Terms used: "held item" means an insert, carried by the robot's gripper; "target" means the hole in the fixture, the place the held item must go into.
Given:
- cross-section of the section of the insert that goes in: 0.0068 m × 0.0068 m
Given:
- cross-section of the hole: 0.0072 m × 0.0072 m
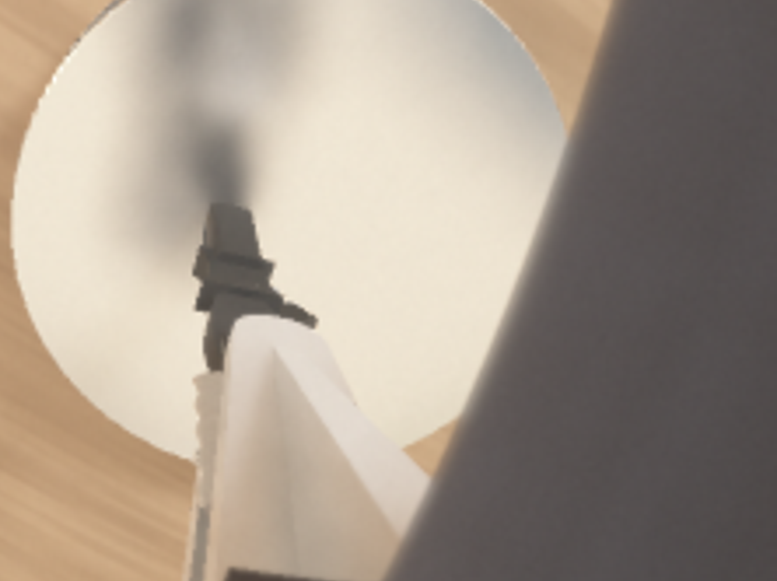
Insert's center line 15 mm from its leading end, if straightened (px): [231, 263]
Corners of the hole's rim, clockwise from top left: [287, 299], [321, 321], [294, 352], [260, 331]
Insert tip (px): [227, 224]
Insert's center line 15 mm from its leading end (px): [233, 265]
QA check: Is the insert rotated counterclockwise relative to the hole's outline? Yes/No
Yes
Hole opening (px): [290, 326]
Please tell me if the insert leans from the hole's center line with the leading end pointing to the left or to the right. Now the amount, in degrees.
1° left
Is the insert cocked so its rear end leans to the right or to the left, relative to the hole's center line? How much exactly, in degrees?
1° right
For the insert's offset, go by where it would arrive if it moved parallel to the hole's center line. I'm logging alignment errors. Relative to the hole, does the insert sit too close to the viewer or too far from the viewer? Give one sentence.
It sits too close to the viewer.
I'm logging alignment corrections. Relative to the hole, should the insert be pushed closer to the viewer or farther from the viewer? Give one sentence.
It should be pushed farther from the viewer.
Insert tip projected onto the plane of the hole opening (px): [226, 217]
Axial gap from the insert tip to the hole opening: 3.0 mm
